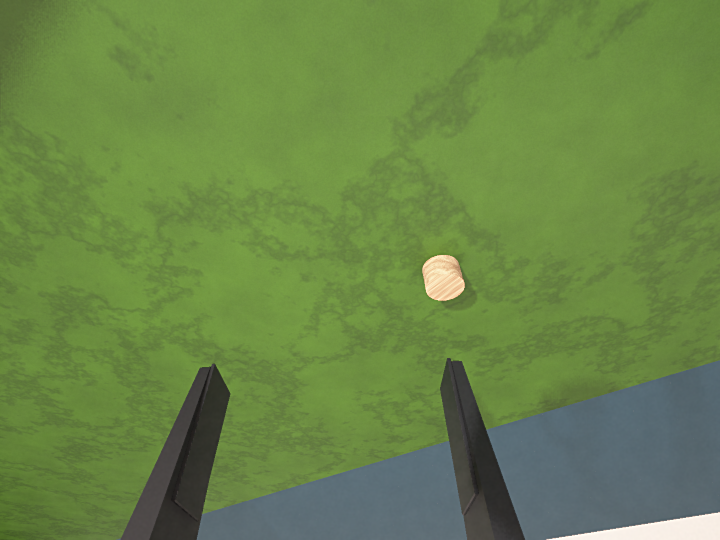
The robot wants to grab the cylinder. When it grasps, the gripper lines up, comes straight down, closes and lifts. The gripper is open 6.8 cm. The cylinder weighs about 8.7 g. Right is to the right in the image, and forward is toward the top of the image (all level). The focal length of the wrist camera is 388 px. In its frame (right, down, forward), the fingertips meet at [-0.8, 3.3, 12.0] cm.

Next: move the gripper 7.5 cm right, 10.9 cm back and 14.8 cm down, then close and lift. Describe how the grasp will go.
It's held firmly, and lifts cleanly.

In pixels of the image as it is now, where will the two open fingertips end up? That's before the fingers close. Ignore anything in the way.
[399, 280] and [486, 278]

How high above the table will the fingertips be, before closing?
1.3 cm

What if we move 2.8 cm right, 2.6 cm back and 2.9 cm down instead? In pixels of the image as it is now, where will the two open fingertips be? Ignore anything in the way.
[324, 348] and [490, 343]

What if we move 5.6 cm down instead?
[255, 257] and [420, 252]

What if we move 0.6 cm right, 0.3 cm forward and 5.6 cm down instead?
[270, 252] and [436, 248]

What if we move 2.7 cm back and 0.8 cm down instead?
[246, 395] and [428, 391]

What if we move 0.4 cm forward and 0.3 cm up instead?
[218, 380] and [446, 375]

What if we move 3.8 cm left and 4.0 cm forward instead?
[21, 291] and [308, 284]

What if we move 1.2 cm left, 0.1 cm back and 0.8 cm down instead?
[193, 359] and [401, 354]

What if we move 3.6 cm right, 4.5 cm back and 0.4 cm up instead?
[342, 447] and [519, 443]
